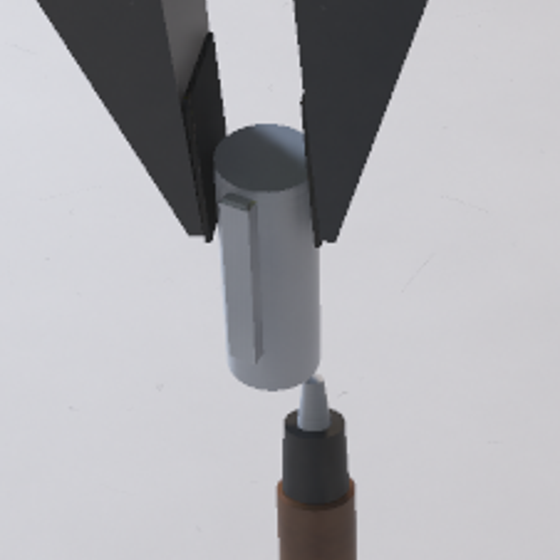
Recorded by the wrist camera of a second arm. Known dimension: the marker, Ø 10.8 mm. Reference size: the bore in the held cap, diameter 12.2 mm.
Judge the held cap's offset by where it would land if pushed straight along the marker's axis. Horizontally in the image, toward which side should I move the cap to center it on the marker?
The right.
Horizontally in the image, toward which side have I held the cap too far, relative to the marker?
The left.
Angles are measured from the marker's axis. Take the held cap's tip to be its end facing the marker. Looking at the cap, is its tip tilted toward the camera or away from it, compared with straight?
away
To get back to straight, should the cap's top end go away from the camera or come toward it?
Away
